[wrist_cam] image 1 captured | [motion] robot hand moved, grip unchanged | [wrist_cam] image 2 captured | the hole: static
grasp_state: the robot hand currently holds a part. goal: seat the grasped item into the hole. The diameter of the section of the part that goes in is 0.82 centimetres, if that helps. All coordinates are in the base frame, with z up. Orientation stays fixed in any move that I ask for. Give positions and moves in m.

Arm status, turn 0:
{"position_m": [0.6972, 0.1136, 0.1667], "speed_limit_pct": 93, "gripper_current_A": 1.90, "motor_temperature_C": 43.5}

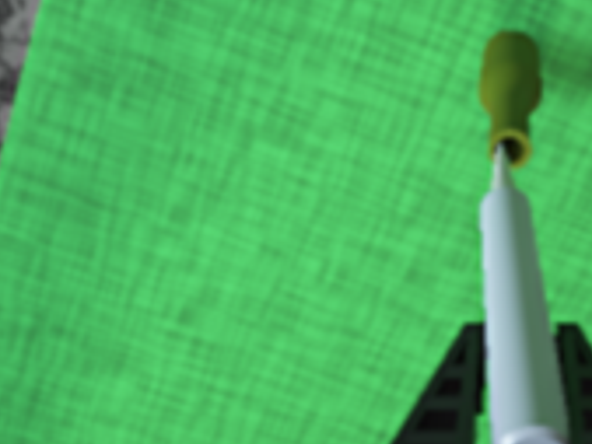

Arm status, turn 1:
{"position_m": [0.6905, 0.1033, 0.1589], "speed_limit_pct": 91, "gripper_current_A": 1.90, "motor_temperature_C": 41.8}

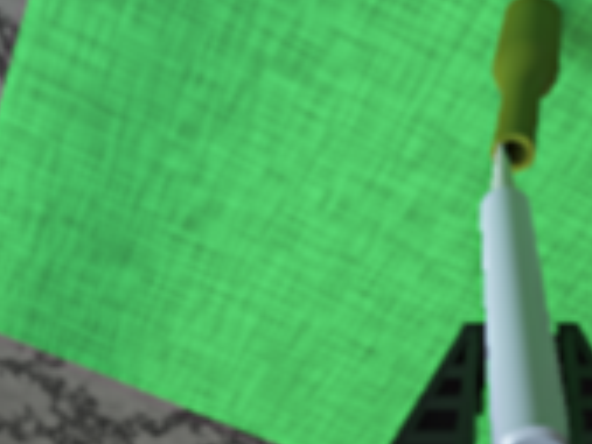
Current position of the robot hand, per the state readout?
[0.6905, 0.1033, 0.1589]
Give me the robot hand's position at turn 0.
[0.6972, 0.1136, 0.1667]
